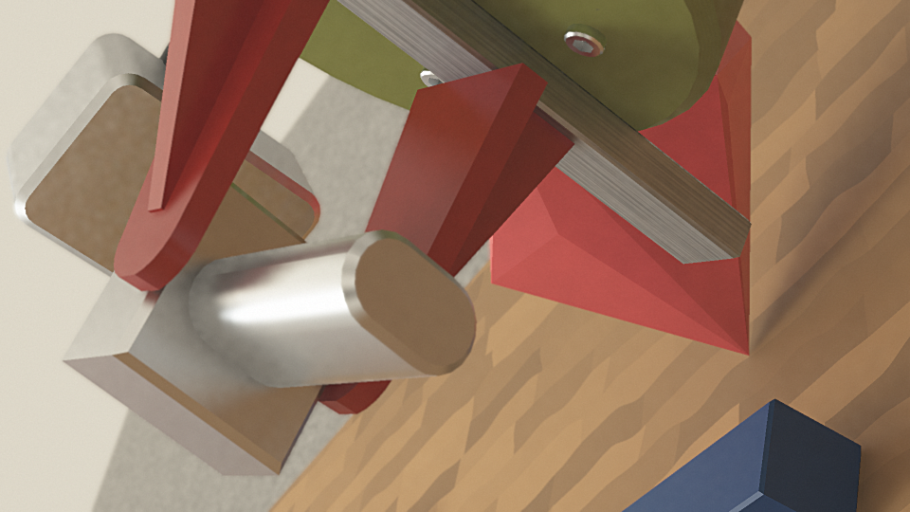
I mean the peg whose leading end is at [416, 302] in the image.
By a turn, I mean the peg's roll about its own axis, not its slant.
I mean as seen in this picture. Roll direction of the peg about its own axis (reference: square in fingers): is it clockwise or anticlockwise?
clockwise

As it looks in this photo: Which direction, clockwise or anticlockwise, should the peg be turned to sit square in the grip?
anticlockwise

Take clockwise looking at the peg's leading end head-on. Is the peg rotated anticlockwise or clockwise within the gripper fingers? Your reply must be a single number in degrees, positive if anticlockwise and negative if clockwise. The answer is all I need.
-5
